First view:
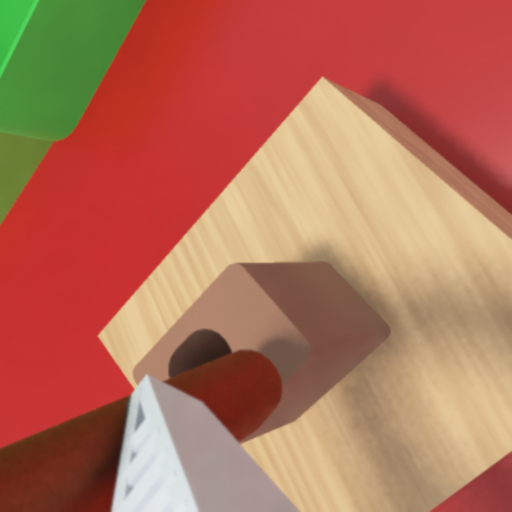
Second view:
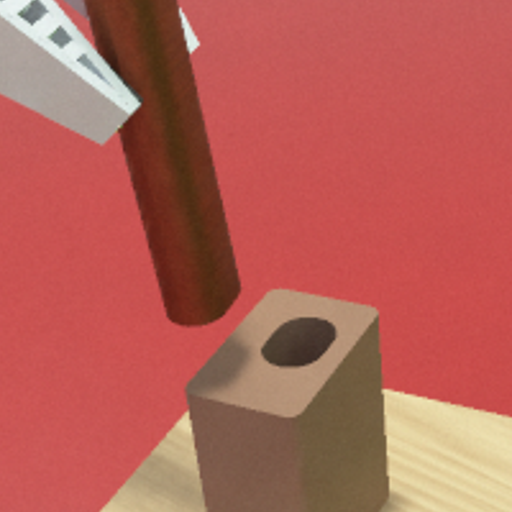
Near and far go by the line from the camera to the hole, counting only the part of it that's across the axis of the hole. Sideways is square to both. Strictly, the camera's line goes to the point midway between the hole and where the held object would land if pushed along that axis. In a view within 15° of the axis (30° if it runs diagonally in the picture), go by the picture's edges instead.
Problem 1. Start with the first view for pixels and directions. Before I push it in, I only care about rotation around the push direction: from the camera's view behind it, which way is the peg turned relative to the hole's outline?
Counterclockwise

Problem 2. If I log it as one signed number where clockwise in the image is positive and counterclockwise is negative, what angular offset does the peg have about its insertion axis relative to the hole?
-6°

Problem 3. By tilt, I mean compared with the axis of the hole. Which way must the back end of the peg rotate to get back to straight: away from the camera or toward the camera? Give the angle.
Away from the camera, 2°

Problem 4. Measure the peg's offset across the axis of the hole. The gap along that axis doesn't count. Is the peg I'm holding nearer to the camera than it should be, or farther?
It's nearer than it should be.

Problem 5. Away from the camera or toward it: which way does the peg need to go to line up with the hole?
away

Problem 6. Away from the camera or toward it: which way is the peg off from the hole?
toward

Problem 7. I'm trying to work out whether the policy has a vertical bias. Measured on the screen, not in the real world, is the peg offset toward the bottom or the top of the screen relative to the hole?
Bottom

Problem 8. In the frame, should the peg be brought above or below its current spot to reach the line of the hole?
Above

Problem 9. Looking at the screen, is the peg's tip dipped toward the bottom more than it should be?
No

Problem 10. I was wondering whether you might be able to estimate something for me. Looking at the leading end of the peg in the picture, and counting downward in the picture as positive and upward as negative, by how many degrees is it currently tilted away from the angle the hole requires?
-5°

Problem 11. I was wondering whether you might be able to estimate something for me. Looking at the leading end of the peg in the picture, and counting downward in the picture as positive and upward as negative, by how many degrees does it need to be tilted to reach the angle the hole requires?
+5°
